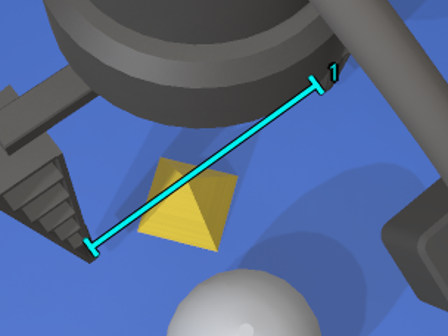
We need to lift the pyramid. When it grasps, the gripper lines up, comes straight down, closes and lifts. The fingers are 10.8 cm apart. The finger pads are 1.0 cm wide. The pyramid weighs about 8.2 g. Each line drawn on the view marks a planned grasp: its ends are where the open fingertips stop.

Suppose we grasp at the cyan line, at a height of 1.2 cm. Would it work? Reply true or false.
false
